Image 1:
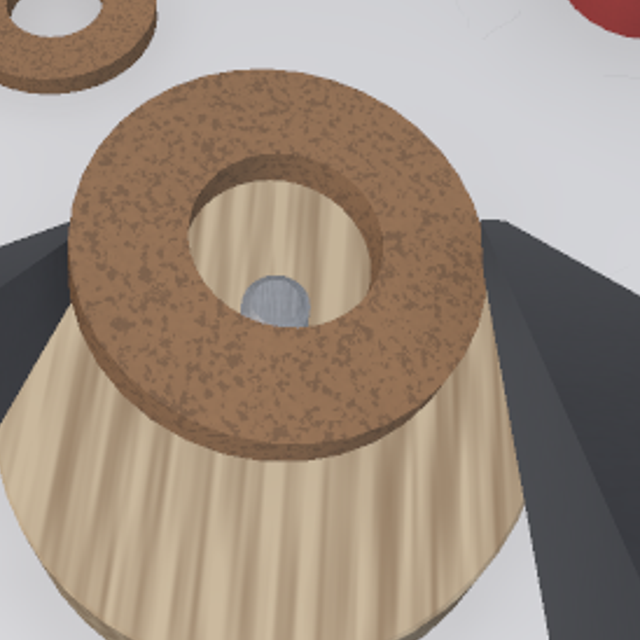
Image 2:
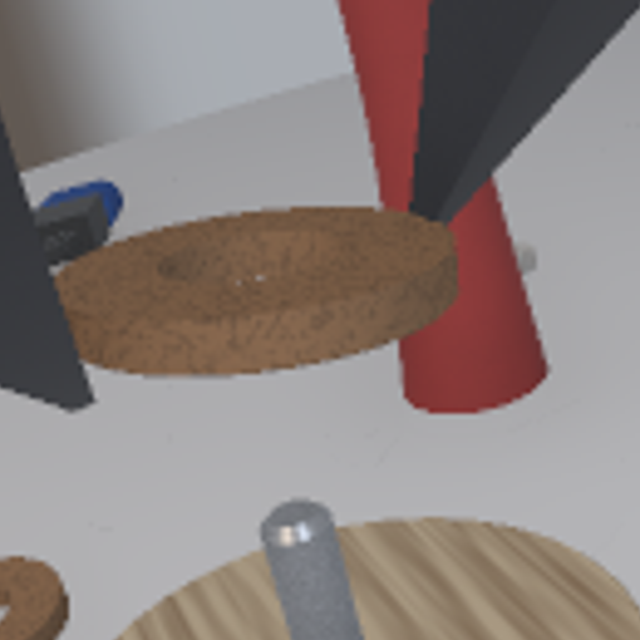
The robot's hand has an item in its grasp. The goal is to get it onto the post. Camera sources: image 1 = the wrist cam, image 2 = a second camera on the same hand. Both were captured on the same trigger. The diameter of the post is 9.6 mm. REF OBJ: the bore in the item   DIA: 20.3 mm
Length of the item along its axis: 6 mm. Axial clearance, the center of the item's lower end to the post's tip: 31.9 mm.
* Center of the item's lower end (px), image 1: (278, 261)
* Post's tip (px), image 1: (276, 301)
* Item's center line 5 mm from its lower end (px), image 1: (287, 238)
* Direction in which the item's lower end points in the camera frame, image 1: [-0.25, 0.56, 0.79]
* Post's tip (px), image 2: (292, 513)
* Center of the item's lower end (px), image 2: (257, 304)
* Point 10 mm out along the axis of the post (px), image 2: (273, 445)
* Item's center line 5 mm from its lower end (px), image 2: (252, 259)
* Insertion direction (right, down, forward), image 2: [0.25, 0.88, 0.40]
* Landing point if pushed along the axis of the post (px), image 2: (323, 550)
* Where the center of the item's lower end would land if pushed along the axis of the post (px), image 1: (270, 376)
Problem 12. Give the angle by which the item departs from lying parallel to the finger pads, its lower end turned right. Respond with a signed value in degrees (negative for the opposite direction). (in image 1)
-15
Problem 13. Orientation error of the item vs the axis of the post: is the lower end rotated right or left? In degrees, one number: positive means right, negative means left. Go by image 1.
-8
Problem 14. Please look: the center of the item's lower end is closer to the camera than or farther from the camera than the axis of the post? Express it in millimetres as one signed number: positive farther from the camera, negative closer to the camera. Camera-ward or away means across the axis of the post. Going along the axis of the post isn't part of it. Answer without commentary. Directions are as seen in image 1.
-10.9
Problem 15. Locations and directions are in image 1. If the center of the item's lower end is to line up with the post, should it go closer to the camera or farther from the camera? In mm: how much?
10.9 mm farther
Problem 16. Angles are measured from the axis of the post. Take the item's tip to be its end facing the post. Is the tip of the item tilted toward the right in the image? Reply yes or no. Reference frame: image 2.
no
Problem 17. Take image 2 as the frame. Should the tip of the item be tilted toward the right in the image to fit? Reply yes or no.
yes
